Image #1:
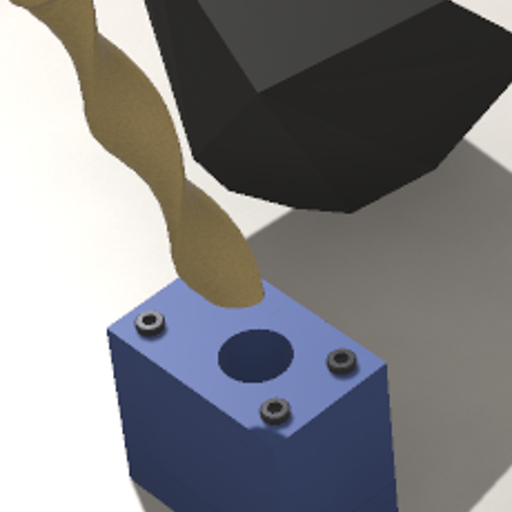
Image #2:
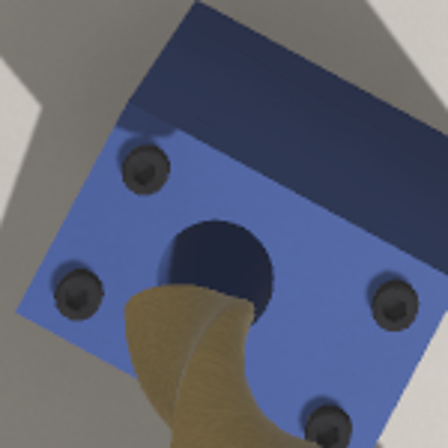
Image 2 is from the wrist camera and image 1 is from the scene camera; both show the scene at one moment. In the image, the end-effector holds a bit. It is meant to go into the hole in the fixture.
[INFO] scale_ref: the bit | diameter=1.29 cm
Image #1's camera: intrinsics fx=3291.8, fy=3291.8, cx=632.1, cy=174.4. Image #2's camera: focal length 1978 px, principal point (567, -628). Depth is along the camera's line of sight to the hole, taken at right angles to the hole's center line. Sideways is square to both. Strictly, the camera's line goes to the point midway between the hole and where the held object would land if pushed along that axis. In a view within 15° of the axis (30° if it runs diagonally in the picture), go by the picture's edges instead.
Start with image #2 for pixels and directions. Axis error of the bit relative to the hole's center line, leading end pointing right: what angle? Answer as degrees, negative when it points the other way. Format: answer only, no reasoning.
-17.6
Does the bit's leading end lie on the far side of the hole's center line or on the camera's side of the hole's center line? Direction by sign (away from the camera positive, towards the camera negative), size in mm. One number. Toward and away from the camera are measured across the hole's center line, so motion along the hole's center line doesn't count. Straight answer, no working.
-5
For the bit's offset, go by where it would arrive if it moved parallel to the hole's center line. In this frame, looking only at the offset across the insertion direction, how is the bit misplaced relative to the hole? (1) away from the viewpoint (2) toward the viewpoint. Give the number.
2
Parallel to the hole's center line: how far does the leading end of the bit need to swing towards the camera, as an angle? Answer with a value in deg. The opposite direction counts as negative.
10.5
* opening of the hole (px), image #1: (255, 355)
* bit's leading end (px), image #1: (235, 295)
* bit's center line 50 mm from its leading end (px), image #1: (104, 78)
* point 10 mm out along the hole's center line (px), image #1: (251, 315)
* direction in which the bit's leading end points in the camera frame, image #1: [0.35, 0.72, 0.60]
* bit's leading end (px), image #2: (185, 313)
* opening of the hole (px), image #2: (215, 279)
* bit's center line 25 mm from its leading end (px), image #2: (227, 420)
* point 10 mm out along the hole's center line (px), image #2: (197, 319)
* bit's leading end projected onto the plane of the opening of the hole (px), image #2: (219, 237)
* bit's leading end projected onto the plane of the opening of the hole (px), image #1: (244, 374)
